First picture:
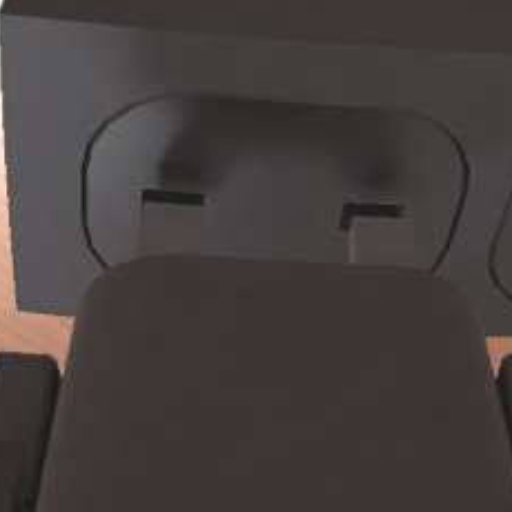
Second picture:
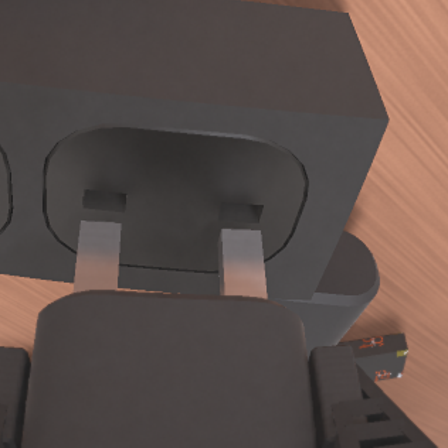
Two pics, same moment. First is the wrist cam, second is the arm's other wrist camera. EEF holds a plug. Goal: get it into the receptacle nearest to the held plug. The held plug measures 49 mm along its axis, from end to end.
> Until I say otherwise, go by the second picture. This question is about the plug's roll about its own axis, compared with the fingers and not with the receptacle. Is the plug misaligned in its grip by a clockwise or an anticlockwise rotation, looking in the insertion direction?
Clockwise
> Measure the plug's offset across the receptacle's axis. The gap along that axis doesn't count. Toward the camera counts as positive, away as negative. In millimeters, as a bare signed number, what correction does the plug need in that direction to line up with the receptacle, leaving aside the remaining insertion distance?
1.9
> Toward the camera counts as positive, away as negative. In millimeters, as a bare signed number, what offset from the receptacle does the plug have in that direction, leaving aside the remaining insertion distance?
-1.9
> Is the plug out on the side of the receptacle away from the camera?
Yes
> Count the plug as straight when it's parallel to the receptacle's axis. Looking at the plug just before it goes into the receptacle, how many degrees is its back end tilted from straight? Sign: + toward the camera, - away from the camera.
-6°
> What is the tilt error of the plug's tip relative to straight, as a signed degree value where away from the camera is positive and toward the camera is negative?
-6°
